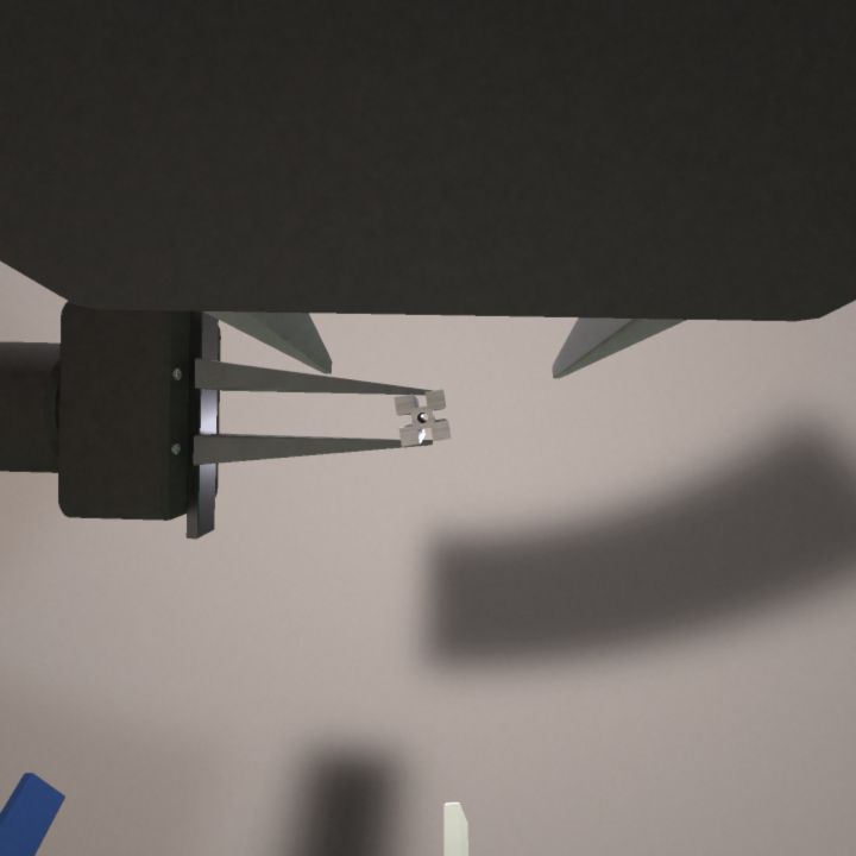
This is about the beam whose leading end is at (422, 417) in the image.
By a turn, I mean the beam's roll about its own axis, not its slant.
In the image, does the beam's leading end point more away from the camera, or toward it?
Toward

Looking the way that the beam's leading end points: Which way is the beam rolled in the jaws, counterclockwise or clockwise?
Clockwise
